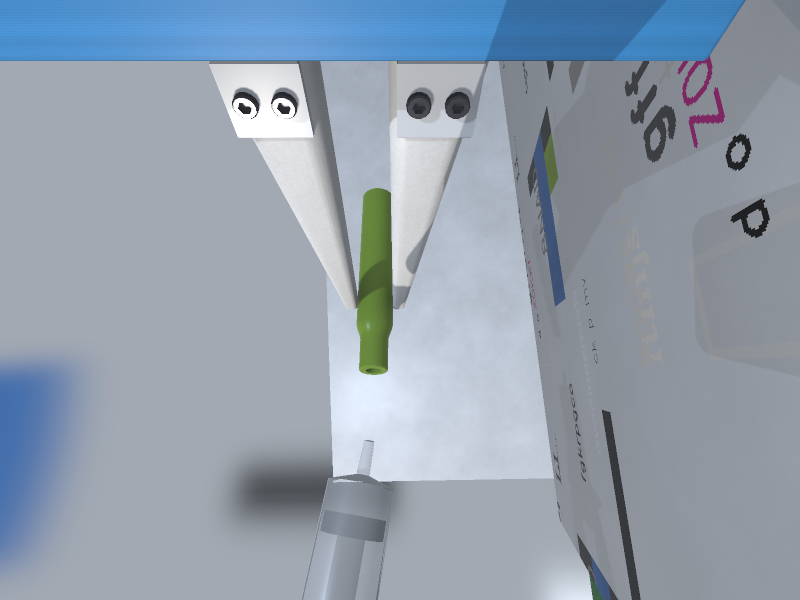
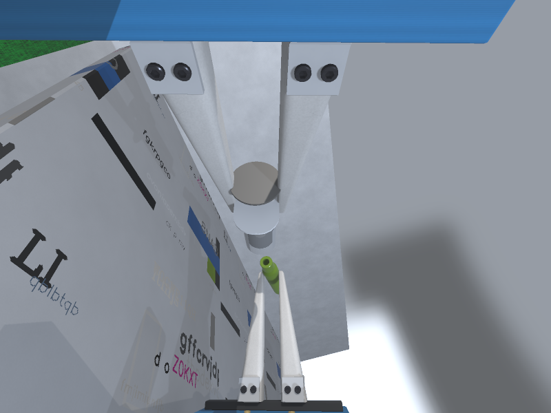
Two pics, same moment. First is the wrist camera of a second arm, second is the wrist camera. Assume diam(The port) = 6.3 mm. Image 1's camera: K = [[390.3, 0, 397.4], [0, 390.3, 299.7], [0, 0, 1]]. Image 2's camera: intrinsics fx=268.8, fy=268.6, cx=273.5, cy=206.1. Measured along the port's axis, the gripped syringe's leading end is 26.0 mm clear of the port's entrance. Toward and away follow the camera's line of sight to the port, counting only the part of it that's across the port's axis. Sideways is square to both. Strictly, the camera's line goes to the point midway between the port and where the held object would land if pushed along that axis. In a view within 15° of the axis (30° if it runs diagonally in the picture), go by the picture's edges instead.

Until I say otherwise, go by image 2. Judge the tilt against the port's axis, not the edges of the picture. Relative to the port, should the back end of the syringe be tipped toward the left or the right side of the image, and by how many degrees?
Toward the left side, 8 degrees
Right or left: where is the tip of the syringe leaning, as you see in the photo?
left
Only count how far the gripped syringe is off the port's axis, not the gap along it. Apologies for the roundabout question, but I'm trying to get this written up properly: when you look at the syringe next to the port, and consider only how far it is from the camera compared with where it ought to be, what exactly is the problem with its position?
It's too far from the camera
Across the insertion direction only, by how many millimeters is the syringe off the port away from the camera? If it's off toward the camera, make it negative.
+2.1 mm
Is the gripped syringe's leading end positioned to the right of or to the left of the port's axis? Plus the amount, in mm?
2.1 mm right
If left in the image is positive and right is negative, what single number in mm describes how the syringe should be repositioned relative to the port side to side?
+2.1 mm
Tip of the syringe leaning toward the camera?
No
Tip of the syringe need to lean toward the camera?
Yes
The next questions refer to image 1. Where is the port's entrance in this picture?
(373, 370)
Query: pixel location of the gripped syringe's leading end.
(369, 440)
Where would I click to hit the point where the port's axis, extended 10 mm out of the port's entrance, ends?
(372, 395)
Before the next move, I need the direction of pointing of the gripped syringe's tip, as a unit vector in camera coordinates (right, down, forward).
[0.16, -0.86, 0.48]
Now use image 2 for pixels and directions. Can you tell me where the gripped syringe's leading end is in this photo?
(261, 247)
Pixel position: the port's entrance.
(265, 261)
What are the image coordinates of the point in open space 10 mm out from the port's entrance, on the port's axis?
(263, 258)
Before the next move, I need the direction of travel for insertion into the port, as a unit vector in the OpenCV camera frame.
[0.15, 0.52, 0.84]
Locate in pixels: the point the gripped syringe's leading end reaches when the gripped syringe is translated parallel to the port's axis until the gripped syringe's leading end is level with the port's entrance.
(267, 258)
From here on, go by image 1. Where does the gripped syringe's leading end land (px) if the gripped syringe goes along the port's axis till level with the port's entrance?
(371, 373)
